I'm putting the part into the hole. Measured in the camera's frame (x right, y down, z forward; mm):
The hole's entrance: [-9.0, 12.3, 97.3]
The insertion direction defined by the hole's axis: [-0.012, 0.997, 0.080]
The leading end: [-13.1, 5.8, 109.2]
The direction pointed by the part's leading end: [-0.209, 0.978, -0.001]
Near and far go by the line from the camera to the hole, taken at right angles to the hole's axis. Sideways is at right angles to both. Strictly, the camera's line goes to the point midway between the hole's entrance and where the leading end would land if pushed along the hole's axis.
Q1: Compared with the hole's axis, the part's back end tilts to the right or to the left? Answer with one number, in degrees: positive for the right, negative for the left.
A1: 12

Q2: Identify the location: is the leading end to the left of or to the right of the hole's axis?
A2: Left

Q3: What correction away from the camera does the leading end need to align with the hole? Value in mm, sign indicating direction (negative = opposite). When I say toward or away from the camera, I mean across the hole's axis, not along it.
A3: -12.7

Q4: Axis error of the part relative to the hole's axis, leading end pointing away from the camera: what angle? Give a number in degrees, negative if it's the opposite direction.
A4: -3
